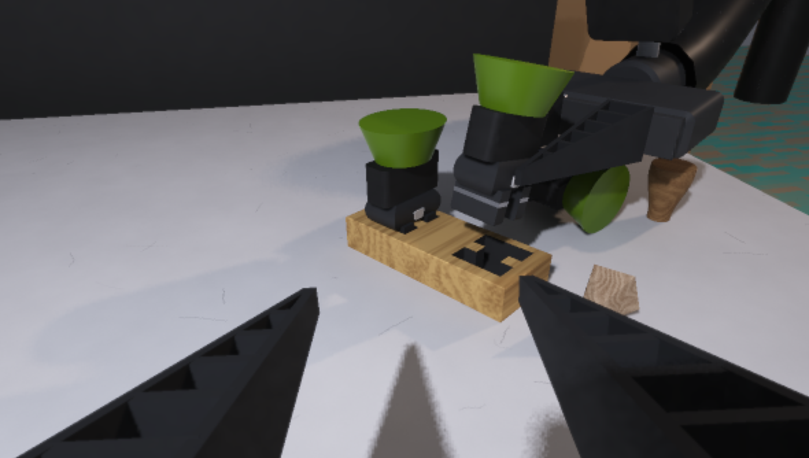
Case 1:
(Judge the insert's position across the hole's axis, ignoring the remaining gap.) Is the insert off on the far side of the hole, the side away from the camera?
Yes
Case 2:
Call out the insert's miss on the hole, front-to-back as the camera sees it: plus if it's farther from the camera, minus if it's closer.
+6 mm
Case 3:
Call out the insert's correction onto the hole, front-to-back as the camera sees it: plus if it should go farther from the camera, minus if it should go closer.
-6 mm
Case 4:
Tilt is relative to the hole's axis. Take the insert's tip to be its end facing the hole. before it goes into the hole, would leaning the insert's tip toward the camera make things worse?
yes
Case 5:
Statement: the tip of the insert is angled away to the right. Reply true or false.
false
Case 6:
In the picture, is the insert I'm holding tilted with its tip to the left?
Yes
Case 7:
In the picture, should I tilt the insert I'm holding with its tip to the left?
No
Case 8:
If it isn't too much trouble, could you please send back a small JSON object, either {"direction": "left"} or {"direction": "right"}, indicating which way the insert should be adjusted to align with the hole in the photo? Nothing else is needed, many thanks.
{"direction": "right"}
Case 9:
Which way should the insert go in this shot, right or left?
It should go right.
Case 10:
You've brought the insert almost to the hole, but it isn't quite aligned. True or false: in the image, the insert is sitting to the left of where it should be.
True
